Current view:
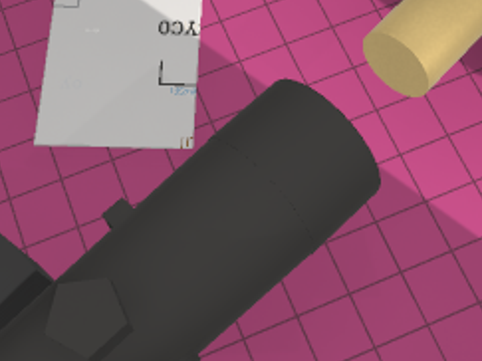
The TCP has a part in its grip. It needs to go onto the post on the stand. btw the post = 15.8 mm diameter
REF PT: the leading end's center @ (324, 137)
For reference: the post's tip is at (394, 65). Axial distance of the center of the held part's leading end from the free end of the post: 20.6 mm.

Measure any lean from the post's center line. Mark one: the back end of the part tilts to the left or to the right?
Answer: left
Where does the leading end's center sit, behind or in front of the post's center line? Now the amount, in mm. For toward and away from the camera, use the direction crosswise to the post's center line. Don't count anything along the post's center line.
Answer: In front, 1 mm
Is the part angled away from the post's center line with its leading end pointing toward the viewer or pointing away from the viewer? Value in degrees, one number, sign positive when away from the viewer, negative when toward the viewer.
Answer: 0
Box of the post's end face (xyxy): [362, 32, 428, 97]
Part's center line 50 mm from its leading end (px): (114, 327)
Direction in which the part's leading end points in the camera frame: [0.73, -0.64, 0.24]
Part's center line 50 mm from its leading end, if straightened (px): (125, 338)
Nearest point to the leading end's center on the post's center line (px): (323, 137)
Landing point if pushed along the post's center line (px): (396, 65)
